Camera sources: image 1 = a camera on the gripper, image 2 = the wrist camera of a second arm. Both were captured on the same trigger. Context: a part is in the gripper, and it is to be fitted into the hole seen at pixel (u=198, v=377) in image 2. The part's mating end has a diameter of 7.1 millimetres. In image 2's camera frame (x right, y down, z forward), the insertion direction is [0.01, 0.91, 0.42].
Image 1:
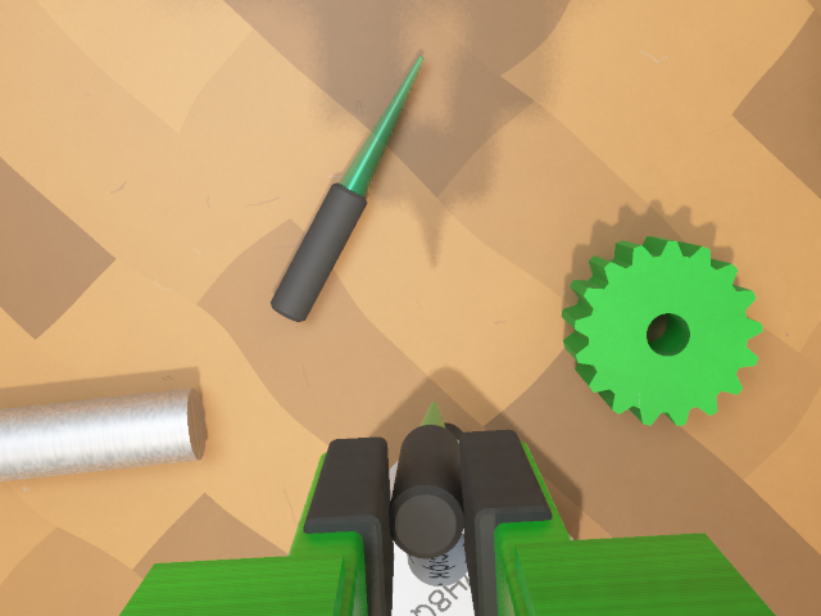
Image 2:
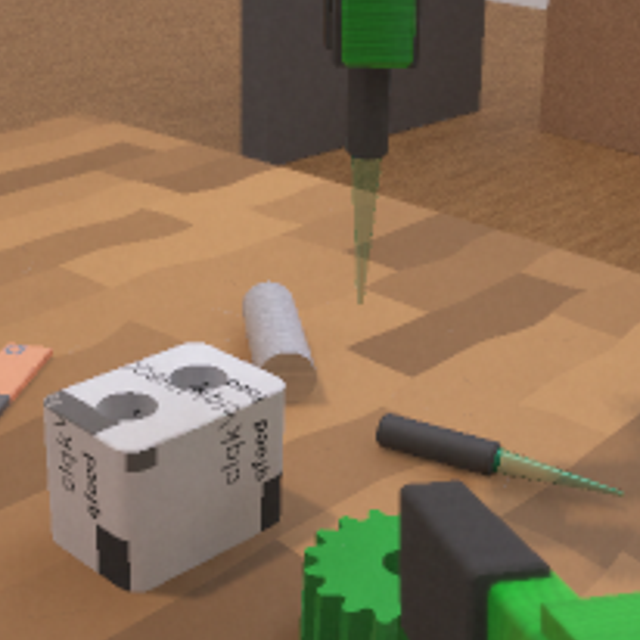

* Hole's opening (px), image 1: (439, 555)
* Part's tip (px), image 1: (434, 405)
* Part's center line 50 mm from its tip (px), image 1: (429, 476)
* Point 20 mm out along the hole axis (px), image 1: (441, 590)
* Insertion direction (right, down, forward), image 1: [0.01, -0.12, 0.99]
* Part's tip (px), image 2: (360, 303)
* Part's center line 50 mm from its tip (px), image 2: (368, 97)
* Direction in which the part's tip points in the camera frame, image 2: [0.01, 0.92, 0.39]
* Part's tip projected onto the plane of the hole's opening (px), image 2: (355, 378)
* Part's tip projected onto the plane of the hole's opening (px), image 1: (433, 385)

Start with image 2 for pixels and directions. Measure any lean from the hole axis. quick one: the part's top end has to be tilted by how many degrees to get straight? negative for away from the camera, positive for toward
+2°

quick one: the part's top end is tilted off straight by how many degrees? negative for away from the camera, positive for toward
-2°

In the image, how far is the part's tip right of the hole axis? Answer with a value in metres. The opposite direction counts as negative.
+0.0385

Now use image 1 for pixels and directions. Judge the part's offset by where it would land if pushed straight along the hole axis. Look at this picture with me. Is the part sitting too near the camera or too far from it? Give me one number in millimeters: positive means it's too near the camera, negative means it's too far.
+38.6 mm

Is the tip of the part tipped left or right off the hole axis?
Right

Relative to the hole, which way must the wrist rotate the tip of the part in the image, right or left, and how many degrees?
Left, 2 degrees
